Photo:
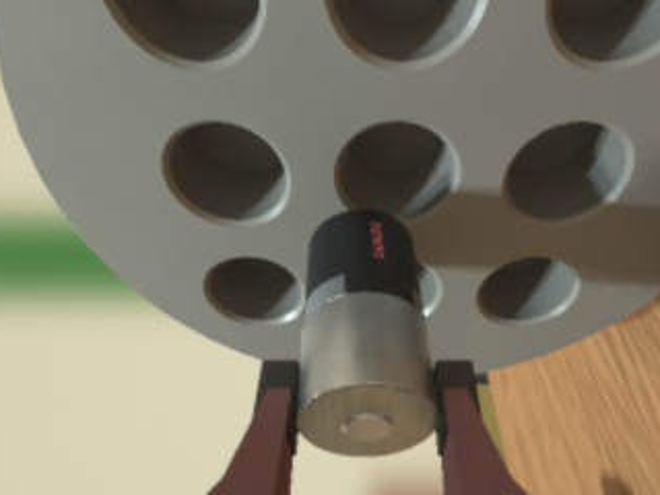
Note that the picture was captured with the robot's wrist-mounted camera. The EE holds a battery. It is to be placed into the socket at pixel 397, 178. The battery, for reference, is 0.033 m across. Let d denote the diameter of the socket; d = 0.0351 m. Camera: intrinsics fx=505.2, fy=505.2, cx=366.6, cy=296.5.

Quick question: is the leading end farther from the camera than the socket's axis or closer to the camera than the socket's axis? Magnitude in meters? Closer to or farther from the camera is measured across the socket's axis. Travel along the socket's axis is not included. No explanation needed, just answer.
Farther, 0.0181 m
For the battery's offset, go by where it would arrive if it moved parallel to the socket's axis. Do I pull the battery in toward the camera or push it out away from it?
Pull it in toward the camera, 18.1 mm.
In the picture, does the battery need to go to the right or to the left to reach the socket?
It needs to go to the right.
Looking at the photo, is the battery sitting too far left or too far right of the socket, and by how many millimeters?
Too far left, 11.6 mm
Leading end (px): (361, 251)
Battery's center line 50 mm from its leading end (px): (366, 384)
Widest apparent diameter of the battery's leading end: 105 px
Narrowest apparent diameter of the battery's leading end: 80 px
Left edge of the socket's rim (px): (339, 180)
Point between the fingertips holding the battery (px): (367, 373)
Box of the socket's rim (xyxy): [339, 125, 455, 223]
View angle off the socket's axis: 34 degrees
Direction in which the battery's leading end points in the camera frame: [-0.03, -0.72, 0.70]
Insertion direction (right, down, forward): [0.00, -0.74, 0.68]
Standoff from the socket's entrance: 0.0124 m
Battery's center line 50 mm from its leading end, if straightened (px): (359, 387)
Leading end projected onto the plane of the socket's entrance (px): (361, 226)
